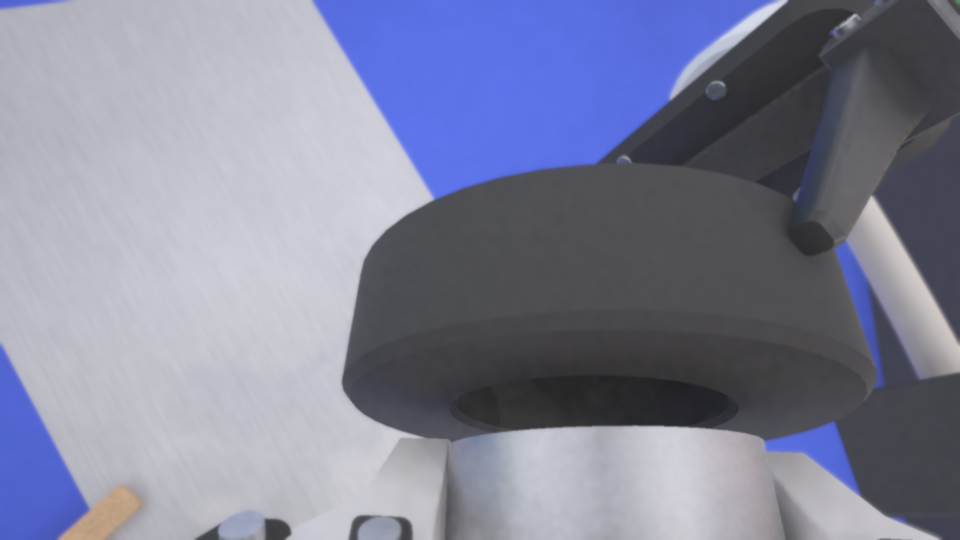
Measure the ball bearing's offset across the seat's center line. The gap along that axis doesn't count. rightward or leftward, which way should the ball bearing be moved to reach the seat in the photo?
leftward
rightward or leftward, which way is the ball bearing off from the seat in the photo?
rightward
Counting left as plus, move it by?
1.3 mm
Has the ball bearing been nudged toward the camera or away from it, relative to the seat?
Toward it
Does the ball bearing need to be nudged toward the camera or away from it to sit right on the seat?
Away from it
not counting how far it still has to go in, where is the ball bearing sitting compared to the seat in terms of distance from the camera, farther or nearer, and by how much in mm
nearer, 8.9 mm
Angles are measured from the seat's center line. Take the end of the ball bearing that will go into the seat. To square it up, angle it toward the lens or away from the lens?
Away from the lens
